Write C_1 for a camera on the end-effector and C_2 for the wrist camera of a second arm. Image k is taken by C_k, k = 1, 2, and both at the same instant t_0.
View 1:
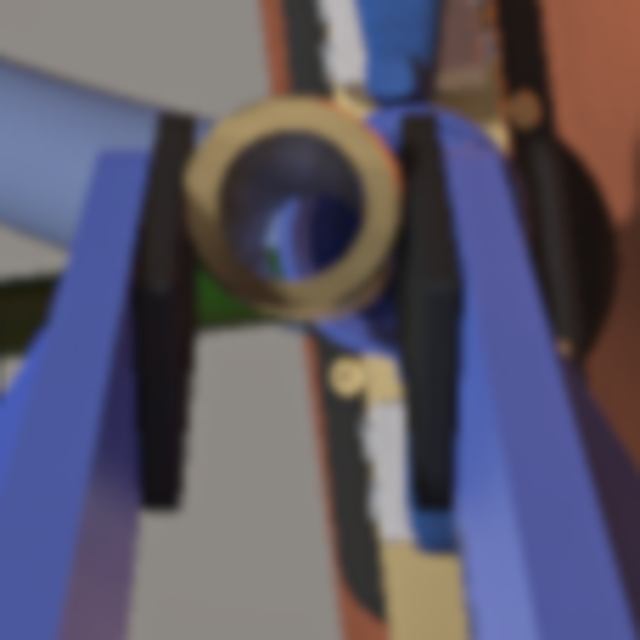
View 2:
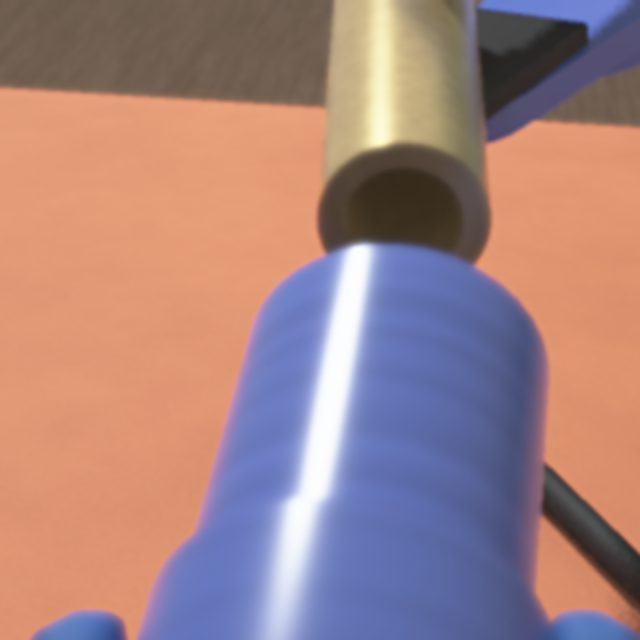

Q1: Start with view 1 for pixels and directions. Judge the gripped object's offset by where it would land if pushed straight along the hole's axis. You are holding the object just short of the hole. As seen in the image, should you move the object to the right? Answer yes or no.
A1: Yes

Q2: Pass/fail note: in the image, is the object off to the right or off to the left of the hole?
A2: Off to the left

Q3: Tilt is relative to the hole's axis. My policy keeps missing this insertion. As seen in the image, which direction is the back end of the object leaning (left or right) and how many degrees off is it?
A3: Right, 4 degrees

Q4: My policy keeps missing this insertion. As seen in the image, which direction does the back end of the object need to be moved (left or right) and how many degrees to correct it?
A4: Left, 4 degrees

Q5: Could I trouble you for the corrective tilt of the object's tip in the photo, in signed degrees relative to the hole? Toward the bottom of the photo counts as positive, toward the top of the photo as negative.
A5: -7°

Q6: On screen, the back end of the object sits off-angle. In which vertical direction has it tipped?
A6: Up
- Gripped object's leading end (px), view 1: (318, 245)
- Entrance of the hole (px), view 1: (396, 238)
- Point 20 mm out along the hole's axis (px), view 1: (381, 253)
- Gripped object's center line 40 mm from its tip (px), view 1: (298, 213)
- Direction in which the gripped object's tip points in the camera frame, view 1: [0.04, 0.15, 0.99]
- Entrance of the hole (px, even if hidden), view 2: (397, 370)
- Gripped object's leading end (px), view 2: (404, 221)
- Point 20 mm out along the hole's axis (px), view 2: (425, 211)
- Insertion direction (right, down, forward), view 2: [-0.11, 0.69, -0.72]
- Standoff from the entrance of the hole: 9.7 mm
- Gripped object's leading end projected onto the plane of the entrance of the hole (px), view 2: (389, 302)
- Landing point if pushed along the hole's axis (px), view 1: (329, 238)

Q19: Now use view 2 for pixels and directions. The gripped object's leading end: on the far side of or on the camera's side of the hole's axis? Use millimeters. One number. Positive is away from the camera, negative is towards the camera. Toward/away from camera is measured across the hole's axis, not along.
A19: -5.8

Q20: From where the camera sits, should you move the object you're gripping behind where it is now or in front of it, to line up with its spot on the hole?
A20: Behind
